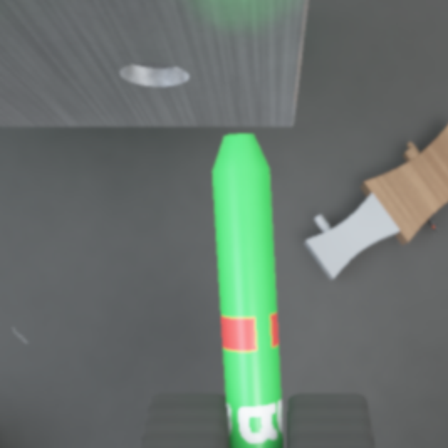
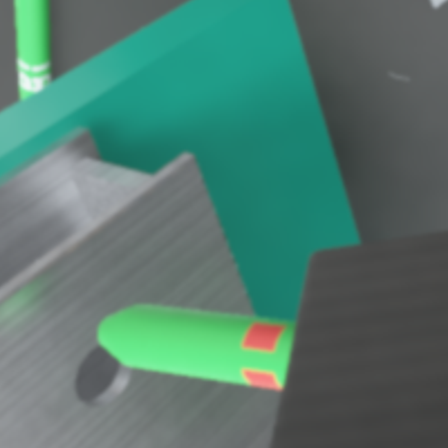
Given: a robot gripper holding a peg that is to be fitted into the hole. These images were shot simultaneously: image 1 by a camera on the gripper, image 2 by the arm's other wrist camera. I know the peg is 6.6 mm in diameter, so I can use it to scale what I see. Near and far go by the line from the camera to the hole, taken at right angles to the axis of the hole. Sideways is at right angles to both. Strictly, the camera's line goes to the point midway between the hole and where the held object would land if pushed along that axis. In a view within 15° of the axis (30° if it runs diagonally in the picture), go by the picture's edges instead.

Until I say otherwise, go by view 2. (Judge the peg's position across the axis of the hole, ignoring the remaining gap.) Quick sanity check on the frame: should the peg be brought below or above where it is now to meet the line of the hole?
Below
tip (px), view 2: (109, 331)
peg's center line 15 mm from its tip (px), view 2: (217, 345)
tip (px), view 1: (239, 135)
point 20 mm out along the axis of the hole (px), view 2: (219, 427)
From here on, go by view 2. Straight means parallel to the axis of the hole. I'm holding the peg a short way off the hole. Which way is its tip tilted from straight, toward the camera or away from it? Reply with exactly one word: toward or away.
toward
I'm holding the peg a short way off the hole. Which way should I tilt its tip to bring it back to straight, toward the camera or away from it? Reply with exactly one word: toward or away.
away
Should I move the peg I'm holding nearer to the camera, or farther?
I should move it farther.
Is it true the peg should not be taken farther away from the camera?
No
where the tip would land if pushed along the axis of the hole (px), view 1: (239, 74)
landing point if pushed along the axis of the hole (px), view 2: (70, 314)
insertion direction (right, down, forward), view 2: [-0.82, -0.14, 0.55]
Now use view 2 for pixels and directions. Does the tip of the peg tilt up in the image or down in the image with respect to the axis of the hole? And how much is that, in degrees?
10.8° down
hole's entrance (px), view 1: (154, 75)
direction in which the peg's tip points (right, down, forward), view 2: [-0.90, 0.00, 0.44]
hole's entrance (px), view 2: (104, 374)
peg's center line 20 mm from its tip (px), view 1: (248, 307)
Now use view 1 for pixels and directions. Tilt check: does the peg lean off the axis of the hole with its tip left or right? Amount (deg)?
4.0° left
